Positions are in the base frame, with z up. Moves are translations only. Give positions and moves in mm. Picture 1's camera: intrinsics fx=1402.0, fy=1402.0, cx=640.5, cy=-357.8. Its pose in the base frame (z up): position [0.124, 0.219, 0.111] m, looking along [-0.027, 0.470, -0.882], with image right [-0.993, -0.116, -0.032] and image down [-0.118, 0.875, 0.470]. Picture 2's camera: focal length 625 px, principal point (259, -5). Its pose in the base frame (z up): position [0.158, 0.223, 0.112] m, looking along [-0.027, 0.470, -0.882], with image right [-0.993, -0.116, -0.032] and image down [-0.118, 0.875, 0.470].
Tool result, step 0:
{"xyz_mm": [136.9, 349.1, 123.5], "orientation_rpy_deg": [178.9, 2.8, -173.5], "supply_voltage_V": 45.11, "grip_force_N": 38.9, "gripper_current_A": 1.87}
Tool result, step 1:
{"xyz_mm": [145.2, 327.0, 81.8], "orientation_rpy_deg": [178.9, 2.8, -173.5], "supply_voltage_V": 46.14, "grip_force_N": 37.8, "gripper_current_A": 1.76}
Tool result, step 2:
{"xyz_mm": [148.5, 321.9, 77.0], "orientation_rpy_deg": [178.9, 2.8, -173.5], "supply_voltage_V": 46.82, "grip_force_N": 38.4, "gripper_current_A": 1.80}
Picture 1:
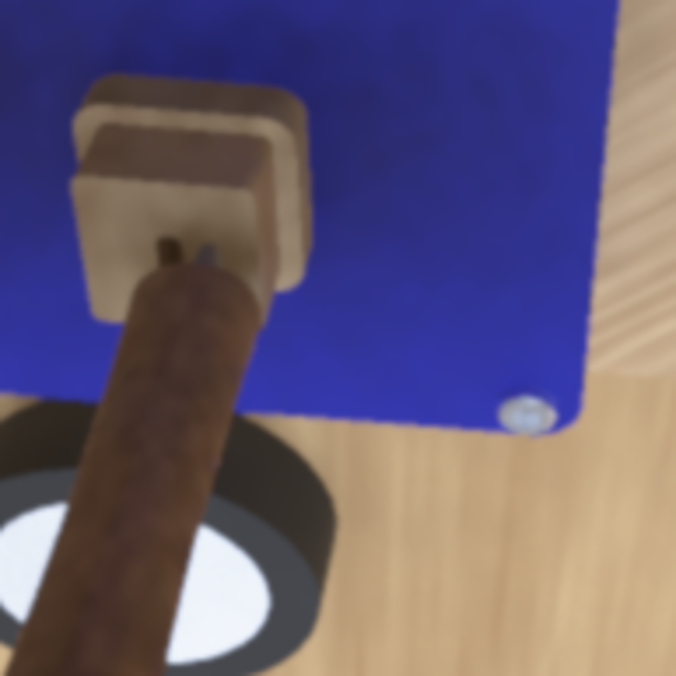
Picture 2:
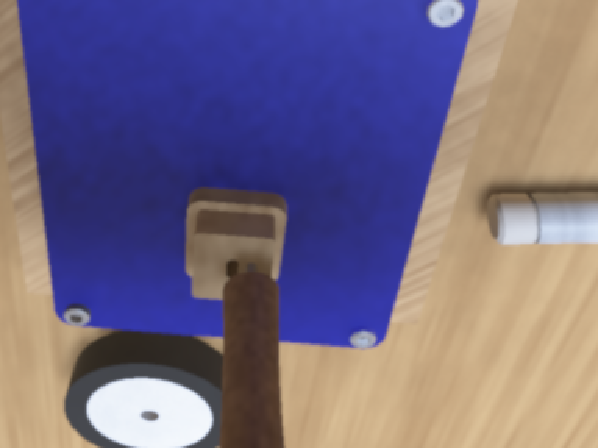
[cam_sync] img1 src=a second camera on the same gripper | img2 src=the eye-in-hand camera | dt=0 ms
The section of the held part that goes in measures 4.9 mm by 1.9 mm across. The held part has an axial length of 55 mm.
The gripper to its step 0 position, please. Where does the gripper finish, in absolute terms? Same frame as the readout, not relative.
[136.9, 349.1, 123.5]
